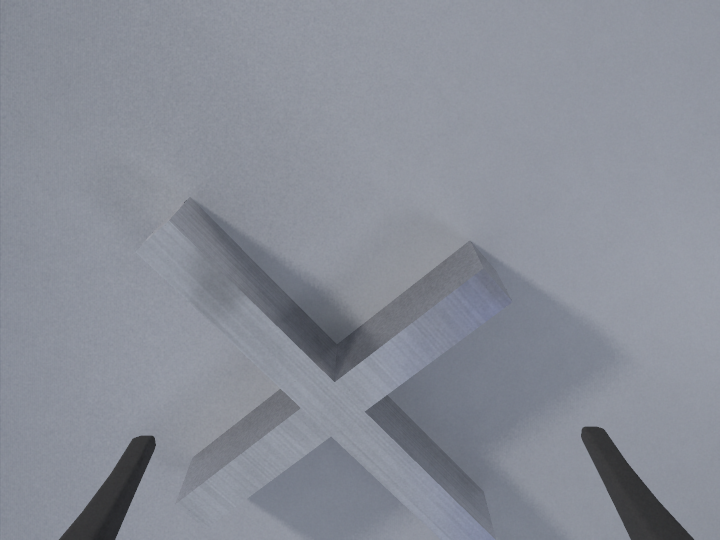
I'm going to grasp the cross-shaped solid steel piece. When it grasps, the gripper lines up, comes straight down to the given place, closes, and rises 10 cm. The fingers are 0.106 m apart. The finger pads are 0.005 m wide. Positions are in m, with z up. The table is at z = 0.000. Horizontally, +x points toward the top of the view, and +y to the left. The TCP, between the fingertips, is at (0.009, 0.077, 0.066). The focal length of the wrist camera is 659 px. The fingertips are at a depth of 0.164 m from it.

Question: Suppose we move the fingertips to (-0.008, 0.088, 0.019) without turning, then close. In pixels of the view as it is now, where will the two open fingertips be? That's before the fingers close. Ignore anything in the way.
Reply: (169, 396) and (496, 389)

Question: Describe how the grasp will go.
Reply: It's held firmly, and lifts cleanly.
